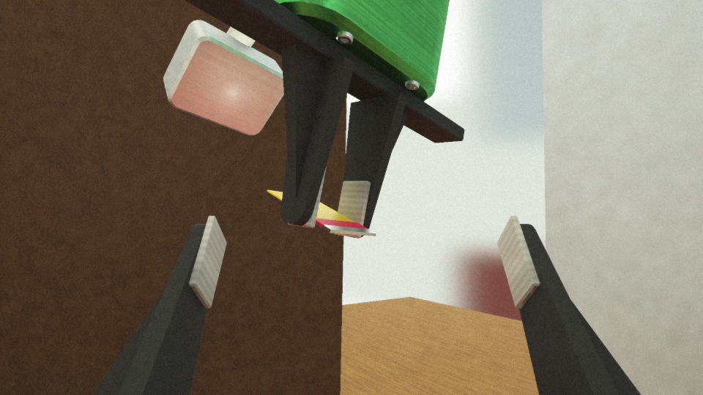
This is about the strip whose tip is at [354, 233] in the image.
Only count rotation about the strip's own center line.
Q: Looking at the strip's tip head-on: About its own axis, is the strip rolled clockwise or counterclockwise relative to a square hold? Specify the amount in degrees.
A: 6 deg counterclockwise
